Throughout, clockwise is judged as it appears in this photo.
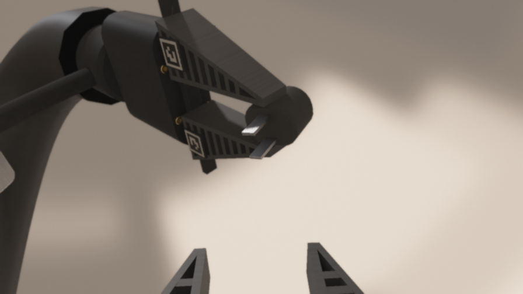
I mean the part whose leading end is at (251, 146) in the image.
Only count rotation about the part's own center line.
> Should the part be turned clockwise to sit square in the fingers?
yes
